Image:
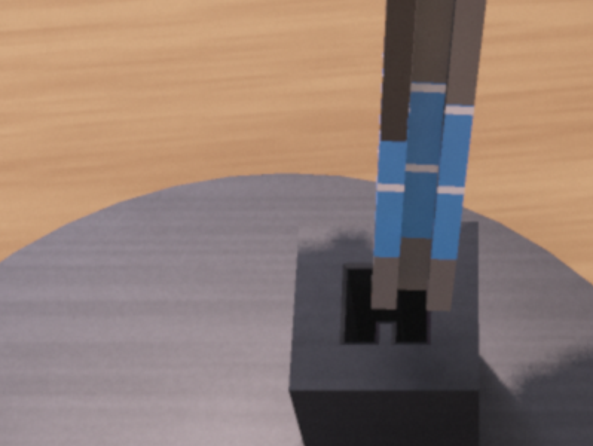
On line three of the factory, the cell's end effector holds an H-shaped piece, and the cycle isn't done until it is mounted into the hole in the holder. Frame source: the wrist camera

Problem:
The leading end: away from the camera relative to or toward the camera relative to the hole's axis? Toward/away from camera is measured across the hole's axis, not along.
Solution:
toward
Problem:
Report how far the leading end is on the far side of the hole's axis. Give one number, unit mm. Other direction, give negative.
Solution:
-2.1
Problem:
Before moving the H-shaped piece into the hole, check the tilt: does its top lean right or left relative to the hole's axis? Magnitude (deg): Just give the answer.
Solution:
right, 6°
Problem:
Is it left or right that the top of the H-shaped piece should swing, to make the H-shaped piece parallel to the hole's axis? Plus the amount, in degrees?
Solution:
left, 6°
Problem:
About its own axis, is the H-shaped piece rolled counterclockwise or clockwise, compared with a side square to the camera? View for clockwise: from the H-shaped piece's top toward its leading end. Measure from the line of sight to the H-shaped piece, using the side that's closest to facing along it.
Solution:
counterclockwise
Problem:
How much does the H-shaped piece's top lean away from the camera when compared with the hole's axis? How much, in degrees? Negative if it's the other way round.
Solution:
9
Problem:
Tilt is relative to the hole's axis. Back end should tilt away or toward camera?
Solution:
toward
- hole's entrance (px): [386, 303]
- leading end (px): [411, 277]
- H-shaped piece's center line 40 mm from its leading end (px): [433, 6]
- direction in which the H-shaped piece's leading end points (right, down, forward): [-0.07, 0.66, 0.75]
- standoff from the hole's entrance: 10.1 mm
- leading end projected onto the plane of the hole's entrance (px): [414, 317]
